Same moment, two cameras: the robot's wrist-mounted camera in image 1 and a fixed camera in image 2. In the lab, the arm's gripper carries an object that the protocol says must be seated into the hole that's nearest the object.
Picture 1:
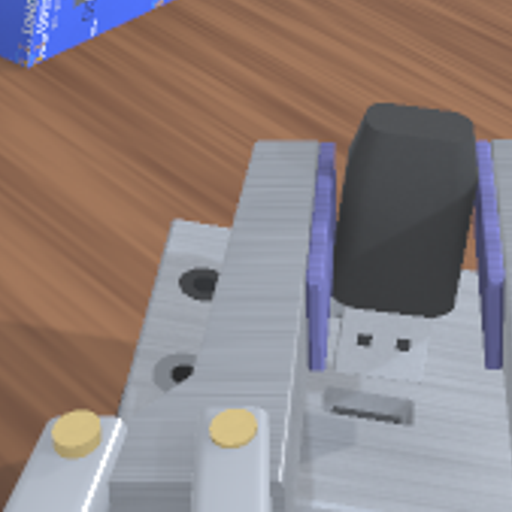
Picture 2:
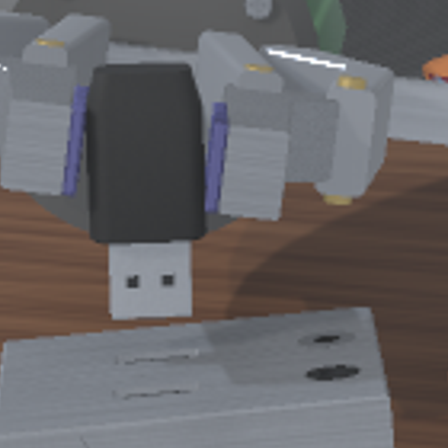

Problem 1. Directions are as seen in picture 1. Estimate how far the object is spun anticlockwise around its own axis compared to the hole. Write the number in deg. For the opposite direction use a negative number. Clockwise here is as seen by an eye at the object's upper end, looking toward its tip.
0

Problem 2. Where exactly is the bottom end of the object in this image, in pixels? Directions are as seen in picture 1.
(377, 367)

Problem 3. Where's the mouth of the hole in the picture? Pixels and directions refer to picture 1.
(368, 405)

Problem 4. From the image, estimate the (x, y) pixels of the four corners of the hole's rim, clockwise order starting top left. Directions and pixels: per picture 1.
(324, 385), (413, 399), (413, 426), (322, 411)

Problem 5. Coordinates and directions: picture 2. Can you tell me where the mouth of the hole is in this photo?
(156, 356)

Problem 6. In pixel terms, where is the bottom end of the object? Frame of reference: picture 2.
(152, 315)

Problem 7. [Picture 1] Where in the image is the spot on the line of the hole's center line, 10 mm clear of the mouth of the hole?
(383, 344)

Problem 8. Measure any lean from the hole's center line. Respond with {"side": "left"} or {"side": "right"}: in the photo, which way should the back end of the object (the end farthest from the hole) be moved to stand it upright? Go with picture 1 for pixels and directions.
{"side": "right"}

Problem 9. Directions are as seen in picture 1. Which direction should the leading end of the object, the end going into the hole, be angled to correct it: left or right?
left

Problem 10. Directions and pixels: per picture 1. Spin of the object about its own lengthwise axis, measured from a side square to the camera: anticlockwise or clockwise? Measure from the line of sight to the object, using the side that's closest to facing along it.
anticlockwise

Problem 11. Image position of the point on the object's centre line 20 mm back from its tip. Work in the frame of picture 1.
(400, 239)

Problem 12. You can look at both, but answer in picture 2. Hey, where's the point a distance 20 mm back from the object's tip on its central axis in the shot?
(146, 183)

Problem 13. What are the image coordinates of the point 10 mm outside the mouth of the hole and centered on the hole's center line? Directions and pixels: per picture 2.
(149, 291)

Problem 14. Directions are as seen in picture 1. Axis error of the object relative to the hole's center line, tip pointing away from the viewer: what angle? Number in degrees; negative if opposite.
+1

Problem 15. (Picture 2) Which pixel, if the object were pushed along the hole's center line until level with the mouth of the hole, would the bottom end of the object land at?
(156, 355)

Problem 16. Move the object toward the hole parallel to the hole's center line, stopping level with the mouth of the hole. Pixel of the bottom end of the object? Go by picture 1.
(368, 406)

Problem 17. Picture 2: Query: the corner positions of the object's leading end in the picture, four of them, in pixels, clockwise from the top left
(111, 313), (192, 309), (192, 316), (111, 320)

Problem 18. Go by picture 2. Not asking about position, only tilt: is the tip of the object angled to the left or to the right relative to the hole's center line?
left

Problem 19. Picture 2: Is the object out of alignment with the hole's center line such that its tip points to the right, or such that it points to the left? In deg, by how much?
left, 3 degrees
